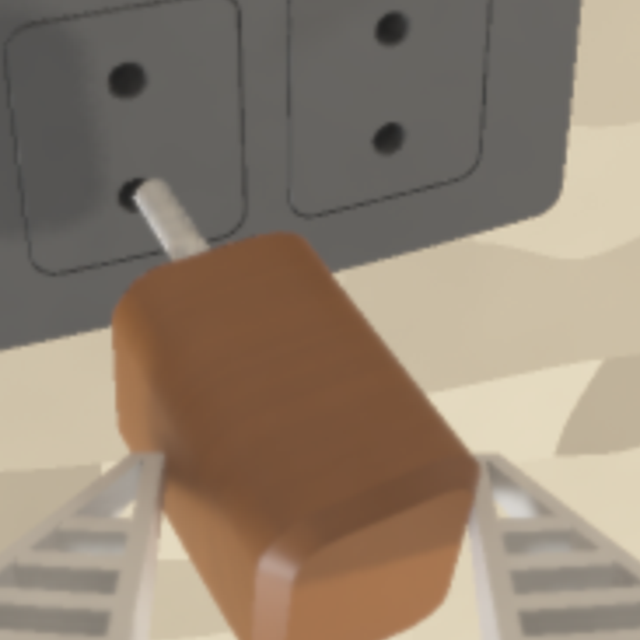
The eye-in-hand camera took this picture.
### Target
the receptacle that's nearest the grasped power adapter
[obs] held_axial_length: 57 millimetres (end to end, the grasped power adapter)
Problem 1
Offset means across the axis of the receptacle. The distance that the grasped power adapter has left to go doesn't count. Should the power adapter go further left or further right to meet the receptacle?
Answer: right
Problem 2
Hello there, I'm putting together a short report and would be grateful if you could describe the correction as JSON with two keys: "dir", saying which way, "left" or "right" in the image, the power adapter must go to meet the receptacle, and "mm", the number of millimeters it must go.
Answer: {"dir": "right", "mm": 5}
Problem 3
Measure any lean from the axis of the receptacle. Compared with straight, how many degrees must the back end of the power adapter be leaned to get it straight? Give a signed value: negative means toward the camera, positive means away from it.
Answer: -10°
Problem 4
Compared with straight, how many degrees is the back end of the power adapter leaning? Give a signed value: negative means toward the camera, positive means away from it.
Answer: +10°
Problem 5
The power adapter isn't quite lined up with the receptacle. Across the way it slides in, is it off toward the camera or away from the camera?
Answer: away
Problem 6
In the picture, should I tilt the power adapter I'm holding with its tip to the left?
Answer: No
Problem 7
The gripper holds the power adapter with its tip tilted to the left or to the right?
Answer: The tip is tilted to the left.
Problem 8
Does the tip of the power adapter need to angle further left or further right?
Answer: Further right
